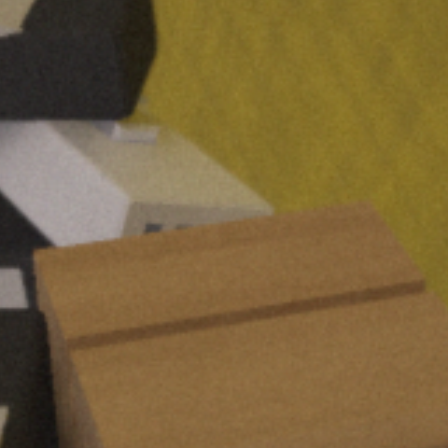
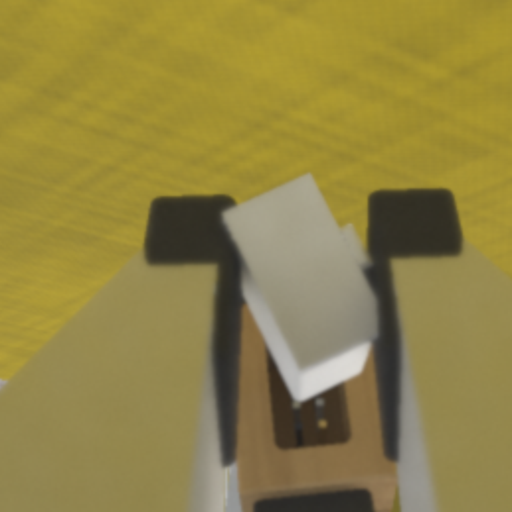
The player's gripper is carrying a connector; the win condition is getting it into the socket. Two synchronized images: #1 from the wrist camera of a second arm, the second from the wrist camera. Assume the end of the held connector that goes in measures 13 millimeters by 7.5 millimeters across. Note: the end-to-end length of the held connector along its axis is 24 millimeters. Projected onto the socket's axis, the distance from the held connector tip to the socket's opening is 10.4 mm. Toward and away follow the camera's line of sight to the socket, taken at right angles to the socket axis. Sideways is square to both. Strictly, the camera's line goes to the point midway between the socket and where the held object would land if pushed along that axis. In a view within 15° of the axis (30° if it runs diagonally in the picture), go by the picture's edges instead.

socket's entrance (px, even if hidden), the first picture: (206, 329)
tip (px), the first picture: (192, 250)
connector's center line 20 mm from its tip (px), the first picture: (69, 142)
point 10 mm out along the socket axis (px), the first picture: (169, 254)
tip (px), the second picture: (301, 329)
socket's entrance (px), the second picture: (306, 386)
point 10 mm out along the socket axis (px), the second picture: (306, 346)
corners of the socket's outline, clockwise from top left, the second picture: (263, 333), (336, 326), (352, 442), (275, 451)
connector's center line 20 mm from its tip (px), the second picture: (304, 280)
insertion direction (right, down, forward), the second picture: [0.01, 0.54, 0.84]
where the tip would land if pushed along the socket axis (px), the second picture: (302, 372)
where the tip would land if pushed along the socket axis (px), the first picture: (232, 328)
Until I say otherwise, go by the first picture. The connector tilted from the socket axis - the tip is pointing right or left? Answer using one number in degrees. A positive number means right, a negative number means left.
+14
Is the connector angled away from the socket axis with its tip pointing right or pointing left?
right
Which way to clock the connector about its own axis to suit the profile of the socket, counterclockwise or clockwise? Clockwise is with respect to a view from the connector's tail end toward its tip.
clockwise
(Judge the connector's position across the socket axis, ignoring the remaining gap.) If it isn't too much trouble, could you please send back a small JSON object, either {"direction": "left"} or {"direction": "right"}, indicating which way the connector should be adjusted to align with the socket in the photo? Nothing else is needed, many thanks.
{"direction": "left"}
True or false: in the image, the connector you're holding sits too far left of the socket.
False
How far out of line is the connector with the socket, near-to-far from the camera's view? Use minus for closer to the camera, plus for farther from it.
+0.9 mm
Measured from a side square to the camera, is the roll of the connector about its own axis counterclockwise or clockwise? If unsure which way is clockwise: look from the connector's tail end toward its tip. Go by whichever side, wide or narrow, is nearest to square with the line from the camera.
clockwise
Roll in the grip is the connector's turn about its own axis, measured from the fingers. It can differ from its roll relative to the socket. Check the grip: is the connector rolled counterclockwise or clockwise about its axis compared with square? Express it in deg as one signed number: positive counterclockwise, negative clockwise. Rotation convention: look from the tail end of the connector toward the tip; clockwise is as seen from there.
+24
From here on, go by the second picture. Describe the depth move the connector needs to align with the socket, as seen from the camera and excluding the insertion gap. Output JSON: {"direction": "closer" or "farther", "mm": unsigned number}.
{"direction": "closer", "mm": 1.7}
